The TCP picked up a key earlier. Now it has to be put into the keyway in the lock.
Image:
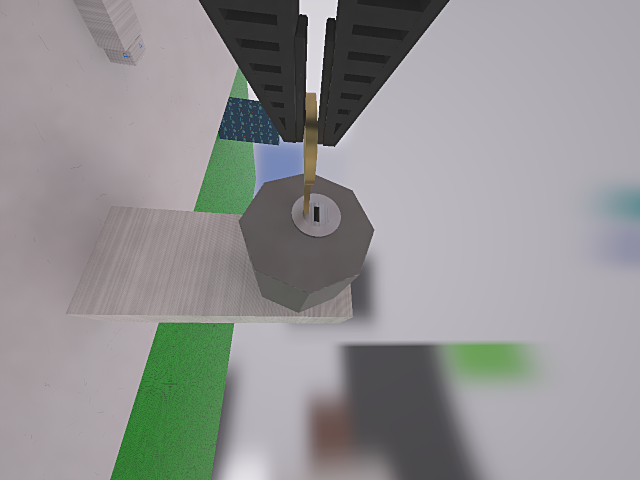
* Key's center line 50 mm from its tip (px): [310, 128]
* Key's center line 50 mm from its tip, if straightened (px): [322, 128]

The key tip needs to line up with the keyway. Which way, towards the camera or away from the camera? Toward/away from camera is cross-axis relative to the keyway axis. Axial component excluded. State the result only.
Towards
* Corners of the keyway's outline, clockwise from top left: [313, 206], [319, 206], [319, 221], [313, 221]

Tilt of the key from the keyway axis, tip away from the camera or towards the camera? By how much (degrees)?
Away, 1°

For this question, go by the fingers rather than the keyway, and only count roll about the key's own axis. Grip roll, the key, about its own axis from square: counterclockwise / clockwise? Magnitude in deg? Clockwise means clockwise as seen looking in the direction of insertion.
Counterclockwise, 5°

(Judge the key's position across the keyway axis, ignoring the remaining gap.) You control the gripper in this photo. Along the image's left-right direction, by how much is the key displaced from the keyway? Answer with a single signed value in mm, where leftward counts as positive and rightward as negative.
+6.0 mm

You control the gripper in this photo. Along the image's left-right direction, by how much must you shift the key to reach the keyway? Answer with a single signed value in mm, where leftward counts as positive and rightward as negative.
-6.0 mm
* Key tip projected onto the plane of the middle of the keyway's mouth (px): [305, 209]
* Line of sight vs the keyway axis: 33°

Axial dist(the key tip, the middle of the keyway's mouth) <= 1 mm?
Yes
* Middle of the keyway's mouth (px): [316, 214]
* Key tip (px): [306, 209]

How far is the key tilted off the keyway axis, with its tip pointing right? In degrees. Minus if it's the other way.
5

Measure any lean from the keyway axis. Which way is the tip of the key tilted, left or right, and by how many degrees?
Right, 5 degrees
